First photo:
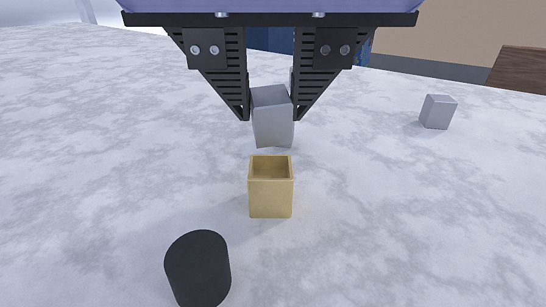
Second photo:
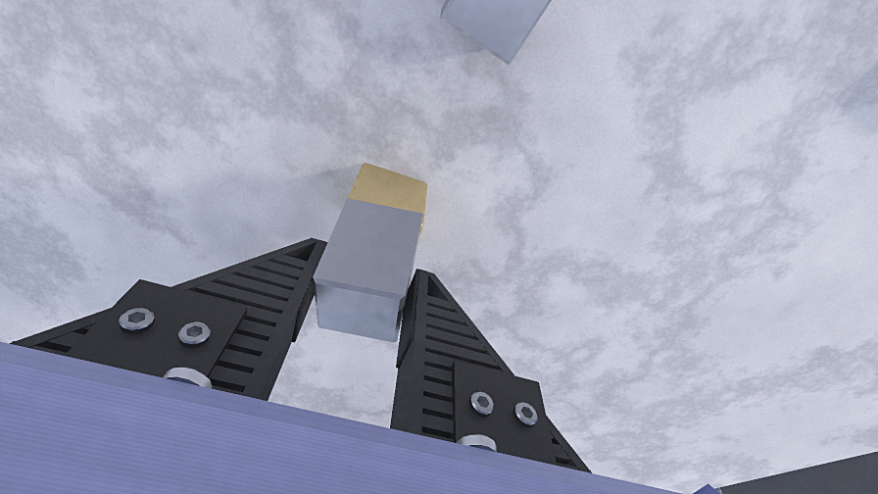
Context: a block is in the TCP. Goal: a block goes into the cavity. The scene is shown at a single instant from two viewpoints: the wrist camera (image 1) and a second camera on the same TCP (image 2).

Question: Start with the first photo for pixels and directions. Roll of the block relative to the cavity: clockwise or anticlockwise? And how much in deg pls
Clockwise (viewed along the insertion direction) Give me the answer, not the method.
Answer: Anticlockwise, 9.7 deg
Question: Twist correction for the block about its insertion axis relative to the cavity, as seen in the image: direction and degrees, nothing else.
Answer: clockwise 9.7°
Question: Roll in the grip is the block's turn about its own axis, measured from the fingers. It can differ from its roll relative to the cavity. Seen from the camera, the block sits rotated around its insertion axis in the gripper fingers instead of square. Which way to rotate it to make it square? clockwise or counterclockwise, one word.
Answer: clockwise
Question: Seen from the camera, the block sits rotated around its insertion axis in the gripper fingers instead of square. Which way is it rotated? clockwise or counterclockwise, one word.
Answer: counterclockwise
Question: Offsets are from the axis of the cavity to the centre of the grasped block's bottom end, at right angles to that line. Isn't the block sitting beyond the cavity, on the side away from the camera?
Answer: Yes
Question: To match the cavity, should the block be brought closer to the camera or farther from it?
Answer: Closer
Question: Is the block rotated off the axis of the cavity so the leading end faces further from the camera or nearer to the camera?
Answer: Further
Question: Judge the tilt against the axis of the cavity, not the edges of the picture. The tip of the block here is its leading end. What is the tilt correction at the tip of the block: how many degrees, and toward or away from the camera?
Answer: 12.6° toward the camera
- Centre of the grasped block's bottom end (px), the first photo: (271, 135)
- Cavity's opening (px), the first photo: (270, 166)
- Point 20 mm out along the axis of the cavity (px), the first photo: (270, 133)
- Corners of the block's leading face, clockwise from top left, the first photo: (253, 127), (283, 123), (289, 143), (258, 148)
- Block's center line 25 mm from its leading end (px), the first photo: (269, 97)
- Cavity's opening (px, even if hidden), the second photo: (375, 244)
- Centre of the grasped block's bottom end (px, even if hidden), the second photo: (383, 230)
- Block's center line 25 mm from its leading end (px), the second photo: (358, 310)
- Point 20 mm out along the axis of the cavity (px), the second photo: (363, 288)
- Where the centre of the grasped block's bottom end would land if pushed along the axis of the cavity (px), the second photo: (388, 208)
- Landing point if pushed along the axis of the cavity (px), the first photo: (271, 152)
